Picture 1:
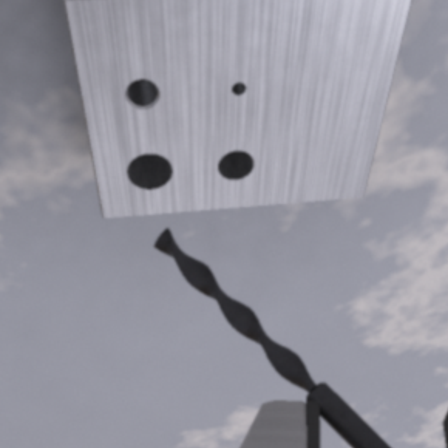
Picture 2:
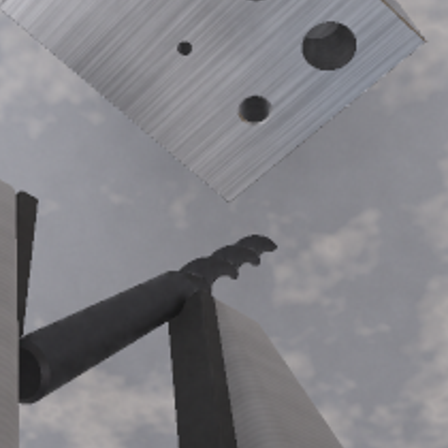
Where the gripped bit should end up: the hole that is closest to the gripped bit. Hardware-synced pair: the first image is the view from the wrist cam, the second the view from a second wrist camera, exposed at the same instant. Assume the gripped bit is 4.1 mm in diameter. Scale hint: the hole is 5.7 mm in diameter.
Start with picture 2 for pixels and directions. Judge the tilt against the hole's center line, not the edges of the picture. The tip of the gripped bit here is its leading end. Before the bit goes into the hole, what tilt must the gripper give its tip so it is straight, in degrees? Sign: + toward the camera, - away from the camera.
+31°
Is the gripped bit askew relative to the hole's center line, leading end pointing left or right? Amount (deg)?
Right, 15 deg
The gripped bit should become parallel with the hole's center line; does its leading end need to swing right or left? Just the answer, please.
Left
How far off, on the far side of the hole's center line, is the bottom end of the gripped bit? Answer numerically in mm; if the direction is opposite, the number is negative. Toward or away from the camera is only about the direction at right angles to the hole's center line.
+1.2
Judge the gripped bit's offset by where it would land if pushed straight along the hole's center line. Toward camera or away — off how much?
1.2 mm away from the camera.
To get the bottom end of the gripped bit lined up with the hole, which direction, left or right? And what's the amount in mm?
Right, 1.5 mm
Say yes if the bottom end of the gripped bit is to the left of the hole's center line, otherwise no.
Yes
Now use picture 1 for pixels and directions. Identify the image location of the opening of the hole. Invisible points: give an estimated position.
(142, 94)
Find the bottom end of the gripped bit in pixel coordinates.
(161, 237)
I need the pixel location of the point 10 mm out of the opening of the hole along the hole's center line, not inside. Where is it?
(147, 128)
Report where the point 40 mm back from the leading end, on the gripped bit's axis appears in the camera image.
(336, 413)
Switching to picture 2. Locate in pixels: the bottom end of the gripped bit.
(263, 245)
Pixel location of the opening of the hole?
(255, 110)
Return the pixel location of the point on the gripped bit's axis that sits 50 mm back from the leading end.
(112, 324)
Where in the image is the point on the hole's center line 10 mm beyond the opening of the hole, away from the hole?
(258, 136)
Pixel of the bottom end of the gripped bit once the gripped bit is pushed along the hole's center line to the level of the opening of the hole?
(248, 117)
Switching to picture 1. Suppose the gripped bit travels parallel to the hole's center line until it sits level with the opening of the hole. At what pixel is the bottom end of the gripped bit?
(141, 85)
